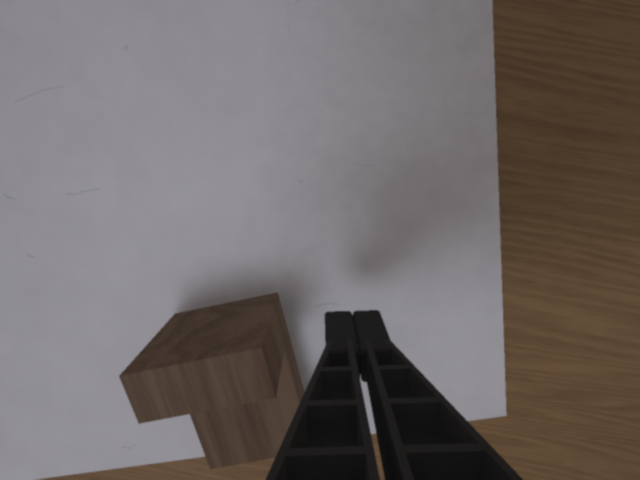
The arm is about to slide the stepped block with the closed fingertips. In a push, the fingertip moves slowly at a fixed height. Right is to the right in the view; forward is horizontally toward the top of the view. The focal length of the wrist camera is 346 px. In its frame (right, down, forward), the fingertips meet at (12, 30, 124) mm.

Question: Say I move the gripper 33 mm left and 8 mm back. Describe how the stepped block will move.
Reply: It slides, and turns counterclockwise by about 15° (seen from above).

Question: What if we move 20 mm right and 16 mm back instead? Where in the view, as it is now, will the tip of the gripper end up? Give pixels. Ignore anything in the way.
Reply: (404, 362)

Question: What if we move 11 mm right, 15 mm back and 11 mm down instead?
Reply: (375, 344)

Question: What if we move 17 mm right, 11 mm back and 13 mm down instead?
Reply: (391, 332)
